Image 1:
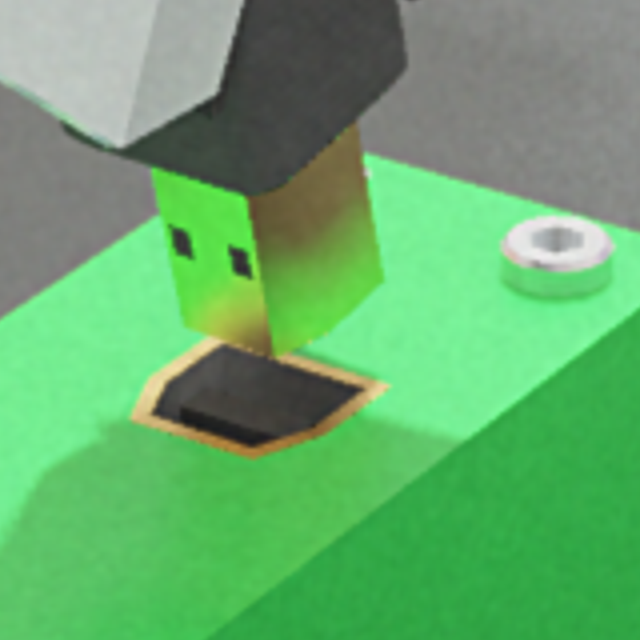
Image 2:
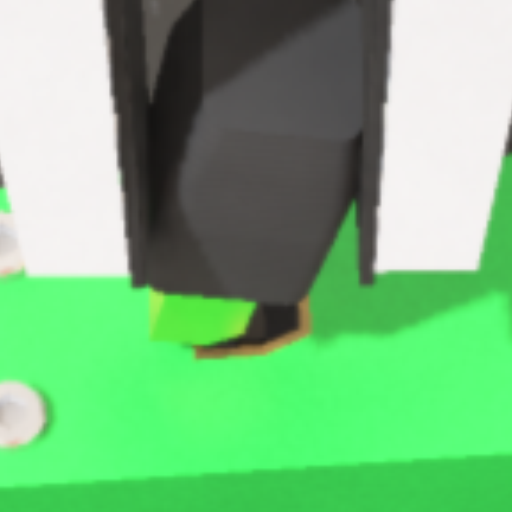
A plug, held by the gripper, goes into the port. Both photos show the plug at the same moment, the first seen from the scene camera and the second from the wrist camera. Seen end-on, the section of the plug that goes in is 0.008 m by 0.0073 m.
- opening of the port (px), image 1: (247, 399)
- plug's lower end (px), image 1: (275, 304)
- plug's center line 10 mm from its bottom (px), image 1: (243, 137)
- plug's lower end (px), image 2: (195, 298)
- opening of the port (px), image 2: (249, 297)
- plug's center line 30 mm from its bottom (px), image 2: (277, 75)
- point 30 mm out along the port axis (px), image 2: (245, 70)
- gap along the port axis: 2.8 mm
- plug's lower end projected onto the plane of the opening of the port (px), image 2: (196, 315)
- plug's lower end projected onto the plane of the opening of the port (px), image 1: (276, 356)

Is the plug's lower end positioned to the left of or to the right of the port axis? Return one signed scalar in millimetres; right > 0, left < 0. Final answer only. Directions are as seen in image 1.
1.4

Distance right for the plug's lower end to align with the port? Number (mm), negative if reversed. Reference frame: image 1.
-1.4

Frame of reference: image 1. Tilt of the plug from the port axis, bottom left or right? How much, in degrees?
right, 8°

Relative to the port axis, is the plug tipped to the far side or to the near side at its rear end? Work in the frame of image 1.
near side

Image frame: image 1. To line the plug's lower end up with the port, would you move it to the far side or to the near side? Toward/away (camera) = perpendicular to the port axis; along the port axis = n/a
near side

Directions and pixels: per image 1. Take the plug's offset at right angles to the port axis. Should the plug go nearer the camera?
Yes

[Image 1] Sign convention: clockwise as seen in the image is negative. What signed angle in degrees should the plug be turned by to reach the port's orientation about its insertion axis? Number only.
3

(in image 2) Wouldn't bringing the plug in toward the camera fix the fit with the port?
No

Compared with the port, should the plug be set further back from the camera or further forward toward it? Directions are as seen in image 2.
Further back

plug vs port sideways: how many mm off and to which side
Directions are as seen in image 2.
4.2 mm, left

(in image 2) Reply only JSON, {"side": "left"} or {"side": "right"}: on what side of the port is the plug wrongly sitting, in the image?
{"side": "left"}

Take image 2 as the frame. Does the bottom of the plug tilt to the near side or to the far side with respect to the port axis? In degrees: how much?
far side, 1°
